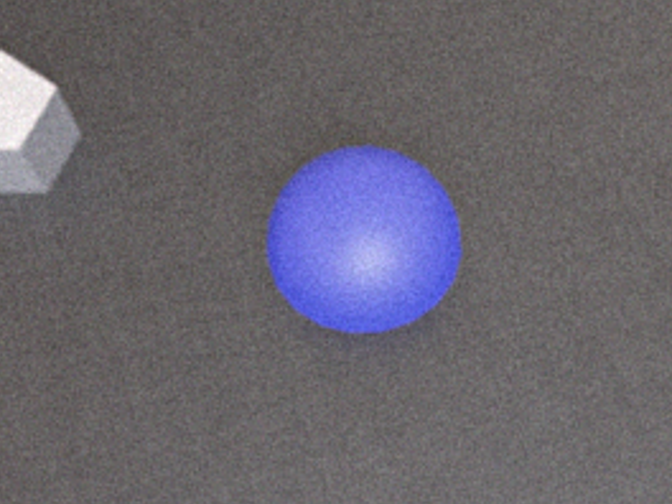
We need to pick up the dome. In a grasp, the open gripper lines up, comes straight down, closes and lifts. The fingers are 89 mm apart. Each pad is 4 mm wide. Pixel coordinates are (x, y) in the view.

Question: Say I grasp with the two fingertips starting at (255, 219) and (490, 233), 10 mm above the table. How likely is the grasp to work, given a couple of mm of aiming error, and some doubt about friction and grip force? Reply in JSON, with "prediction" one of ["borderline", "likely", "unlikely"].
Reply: {"prediction": "likely"}
